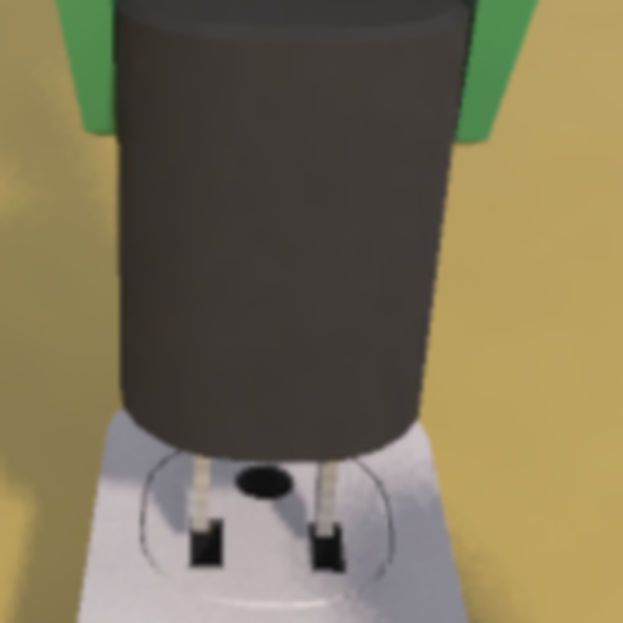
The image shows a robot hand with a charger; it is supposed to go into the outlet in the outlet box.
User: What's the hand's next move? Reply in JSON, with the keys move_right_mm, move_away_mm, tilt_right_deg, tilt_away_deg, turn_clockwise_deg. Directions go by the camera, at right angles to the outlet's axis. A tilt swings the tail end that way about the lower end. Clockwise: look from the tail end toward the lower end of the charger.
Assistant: {"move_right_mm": 0.6, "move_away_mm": 0.1, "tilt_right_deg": 0, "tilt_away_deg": 0, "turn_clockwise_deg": 0}
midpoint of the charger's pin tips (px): (261, 487)
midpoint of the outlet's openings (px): (265, 514)
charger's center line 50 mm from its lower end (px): (285, 32)
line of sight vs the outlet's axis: 52.0°
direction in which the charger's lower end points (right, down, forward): [-0.01, 0.86, 0.51]
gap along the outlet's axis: 3.7 mm
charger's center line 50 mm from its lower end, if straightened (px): (283, 33)
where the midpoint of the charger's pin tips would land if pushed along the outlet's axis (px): (259, 514)
